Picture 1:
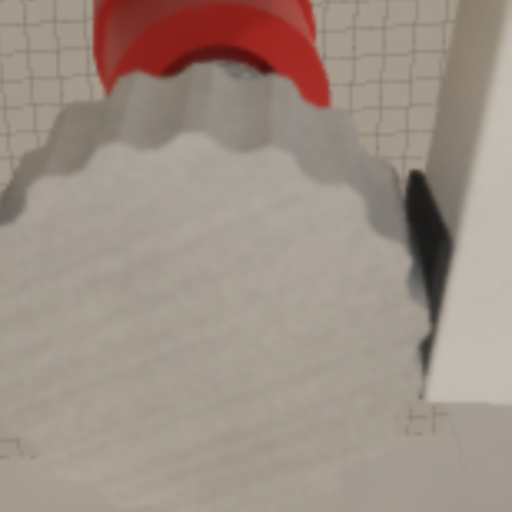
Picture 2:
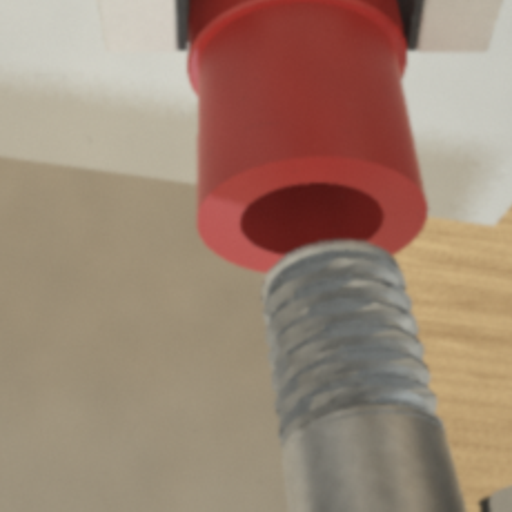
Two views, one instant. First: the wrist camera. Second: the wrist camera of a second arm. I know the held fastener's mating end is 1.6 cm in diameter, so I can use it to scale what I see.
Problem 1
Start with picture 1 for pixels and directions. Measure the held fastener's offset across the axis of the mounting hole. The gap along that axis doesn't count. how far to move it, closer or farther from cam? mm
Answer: farther, 2 mm

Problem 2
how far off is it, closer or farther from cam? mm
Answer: closer, 2 mm

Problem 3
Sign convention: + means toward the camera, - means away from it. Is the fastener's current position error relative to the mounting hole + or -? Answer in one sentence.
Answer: The error is +.

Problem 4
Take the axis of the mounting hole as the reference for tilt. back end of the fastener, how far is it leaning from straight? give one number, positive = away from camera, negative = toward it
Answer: -1.9°

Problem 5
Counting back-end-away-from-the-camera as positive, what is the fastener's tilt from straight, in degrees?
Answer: -1.9 degrees

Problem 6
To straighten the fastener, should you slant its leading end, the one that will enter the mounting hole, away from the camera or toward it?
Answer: toward

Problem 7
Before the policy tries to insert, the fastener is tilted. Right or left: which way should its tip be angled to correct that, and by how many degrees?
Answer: Left, 7.4 degrees
